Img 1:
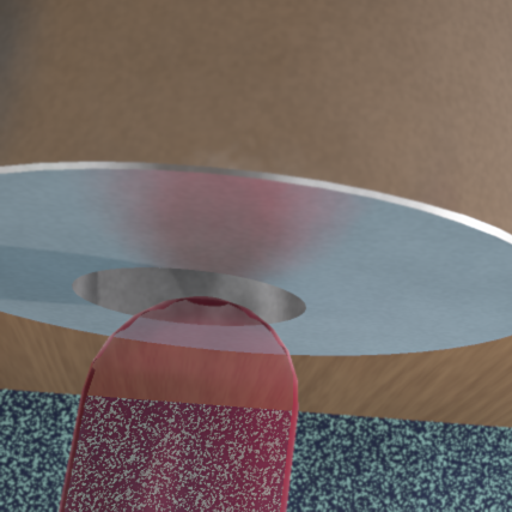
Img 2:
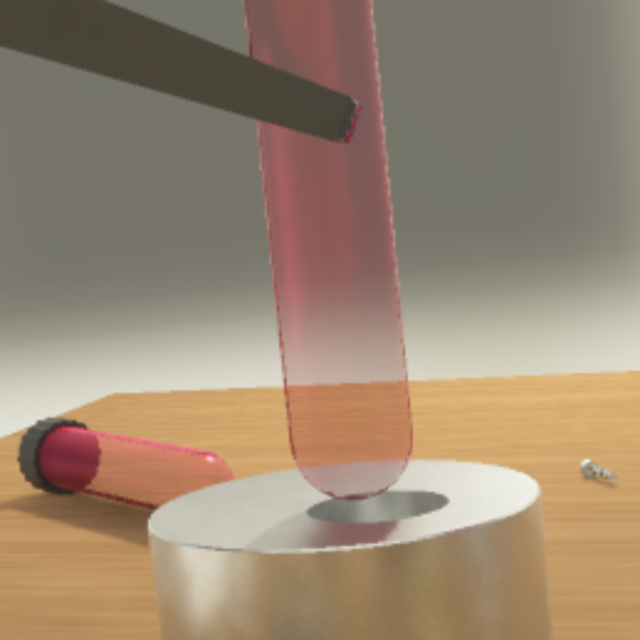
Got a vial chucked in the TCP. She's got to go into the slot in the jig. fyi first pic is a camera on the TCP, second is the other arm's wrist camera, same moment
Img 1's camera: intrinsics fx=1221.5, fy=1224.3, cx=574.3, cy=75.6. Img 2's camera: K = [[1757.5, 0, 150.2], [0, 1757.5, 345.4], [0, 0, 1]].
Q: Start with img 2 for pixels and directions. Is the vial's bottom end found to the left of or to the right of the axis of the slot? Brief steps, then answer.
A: Leading end at [357, 497], slot at [377, 505]
Gap along the axis ≈ 1.2 mm
Pushed straight in, it lands at [357, 503]
Its miss has a component of 19.7 px to the left
Scale that way ≈ 5.3 px/mm
Offset = 19.7 / 5.3 = 3.7 mm
So: left
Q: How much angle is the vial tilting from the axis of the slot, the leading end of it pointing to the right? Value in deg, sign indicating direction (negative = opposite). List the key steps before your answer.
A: Leading end at [357, 497]
50 mm back along its center line: [331, 237]
If it were straight, that would be at [331, 237]
The difference has a component of 0.0 px to the left
At about 5.36 px/mm, that's 0.0 / 5.36 = 0.0 mm
Its back end leans asin(0.0 / 50) = 0° that way
So: 0
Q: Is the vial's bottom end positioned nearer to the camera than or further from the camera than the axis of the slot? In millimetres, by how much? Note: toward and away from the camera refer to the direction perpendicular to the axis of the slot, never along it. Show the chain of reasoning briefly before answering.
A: Img 2: leading end at [357, 497], slot at [377, 505]
Img 1: leading end at [207, 301], slot at [191, 299]
Let g be the gap along the axis, d the offset away from img 2's camera, and s the offset to the right in img 2
s ≈ -3.7 mm
In img 2 it looks 1.9 mm out along the axis: 0.98 g + 0.22 d = 1.9
In img 1 it looks 1.8 mm across the axis (right is positive): 0.94 d + 0.35 s = 1.8
Solving: g = 1.2 mm, d = 3.3 mm
So: further, 3.3 mm
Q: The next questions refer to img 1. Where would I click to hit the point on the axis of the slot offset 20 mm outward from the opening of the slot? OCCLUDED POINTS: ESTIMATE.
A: [163, 474]
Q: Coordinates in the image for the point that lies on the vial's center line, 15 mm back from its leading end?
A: [187, 434]
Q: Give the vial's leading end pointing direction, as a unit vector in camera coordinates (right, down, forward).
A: [0.03, -0.91, 0.42]
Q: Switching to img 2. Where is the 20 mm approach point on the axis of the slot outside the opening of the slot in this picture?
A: [367, 401]
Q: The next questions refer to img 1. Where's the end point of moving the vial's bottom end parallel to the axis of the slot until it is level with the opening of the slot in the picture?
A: [209, 291]
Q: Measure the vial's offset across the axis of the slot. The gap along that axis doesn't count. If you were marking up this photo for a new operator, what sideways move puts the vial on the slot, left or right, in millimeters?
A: Left, 1.8 mm
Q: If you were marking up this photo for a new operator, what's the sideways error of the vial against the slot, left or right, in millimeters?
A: Right, 1.8 mm
